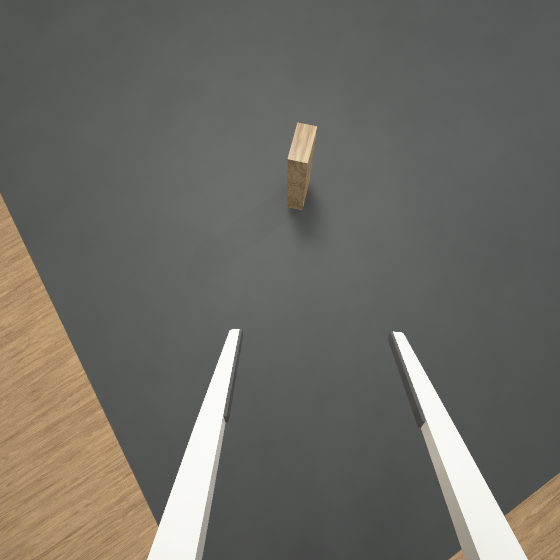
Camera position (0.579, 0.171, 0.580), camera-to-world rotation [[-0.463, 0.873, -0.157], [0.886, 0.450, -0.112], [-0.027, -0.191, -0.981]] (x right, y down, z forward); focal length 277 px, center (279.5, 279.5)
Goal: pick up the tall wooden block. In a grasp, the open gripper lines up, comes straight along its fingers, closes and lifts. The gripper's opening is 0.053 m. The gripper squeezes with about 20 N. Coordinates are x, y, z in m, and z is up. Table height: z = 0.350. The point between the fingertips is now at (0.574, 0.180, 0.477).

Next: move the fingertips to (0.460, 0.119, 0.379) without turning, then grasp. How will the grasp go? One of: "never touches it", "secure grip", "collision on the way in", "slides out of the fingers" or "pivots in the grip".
secure grip

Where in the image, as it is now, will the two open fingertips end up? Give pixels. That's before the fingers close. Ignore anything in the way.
(265, 168) and (331, 168)

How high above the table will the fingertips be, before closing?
0.029 m

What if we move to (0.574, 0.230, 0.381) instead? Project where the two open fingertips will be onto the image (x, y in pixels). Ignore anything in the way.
(328, 366) and (406, 368)

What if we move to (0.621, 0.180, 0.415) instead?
(219, 408) and (315, 410)
